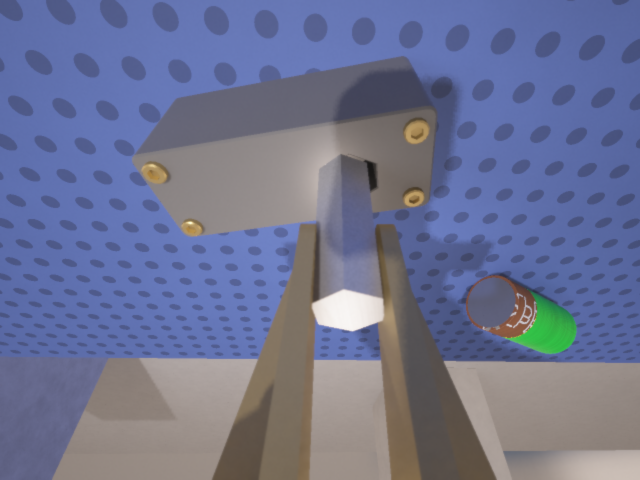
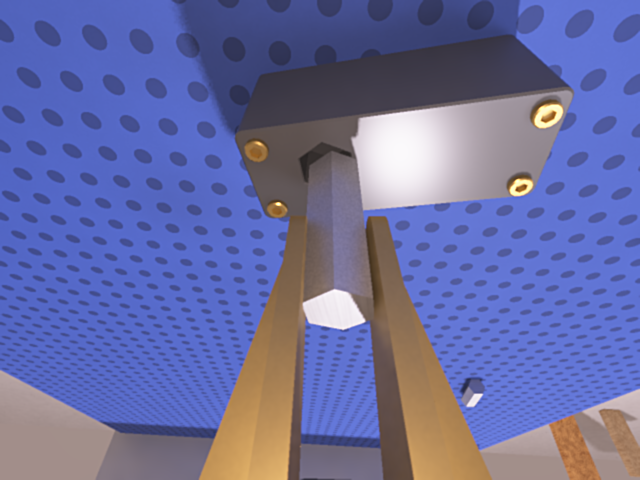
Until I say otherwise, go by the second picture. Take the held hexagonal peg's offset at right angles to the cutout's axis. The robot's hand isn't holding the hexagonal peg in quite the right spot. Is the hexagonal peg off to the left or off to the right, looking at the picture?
It's off to the right.

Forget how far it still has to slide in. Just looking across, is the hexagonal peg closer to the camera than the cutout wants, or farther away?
farther away

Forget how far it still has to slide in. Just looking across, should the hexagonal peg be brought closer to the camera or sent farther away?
closer

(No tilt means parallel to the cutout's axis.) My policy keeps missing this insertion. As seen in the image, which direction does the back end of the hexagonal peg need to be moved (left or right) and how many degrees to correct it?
Left, 2 degrees
